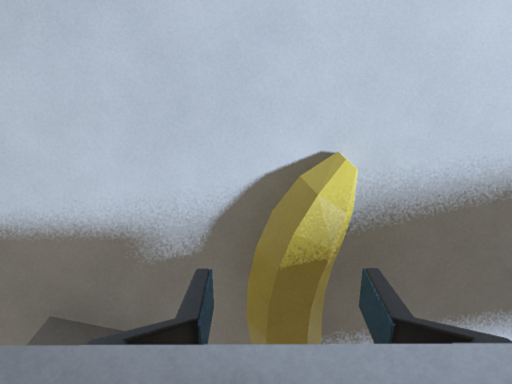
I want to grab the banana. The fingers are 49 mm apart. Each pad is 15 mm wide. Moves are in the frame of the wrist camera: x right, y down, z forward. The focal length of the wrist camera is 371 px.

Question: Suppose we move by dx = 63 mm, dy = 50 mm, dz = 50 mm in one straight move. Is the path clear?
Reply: No

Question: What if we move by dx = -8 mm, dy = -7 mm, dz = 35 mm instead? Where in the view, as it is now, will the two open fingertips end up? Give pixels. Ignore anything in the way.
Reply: (203, 251) and (318, 250)

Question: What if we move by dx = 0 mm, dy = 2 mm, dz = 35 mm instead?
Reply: (222, 270) and (337, 270)

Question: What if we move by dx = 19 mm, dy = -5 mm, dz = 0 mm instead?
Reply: (268, 272) and (416, 272)
